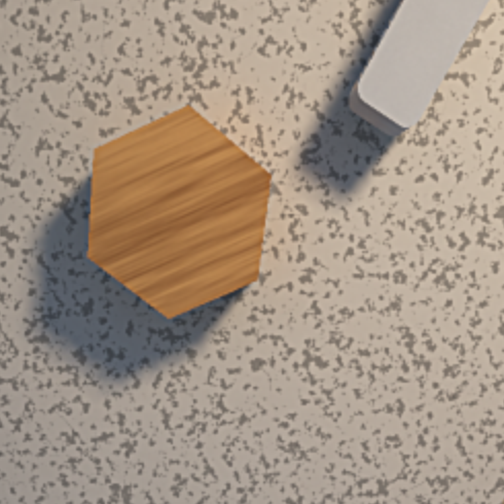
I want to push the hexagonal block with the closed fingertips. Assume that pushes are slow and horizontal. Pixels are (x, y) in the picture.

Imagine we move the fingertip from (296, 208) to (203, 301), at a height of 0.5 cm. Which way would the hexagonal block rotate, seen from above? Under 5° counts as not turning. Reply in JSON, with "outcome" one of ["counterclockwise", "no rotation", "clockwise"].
{"outcome": "clockwise"}
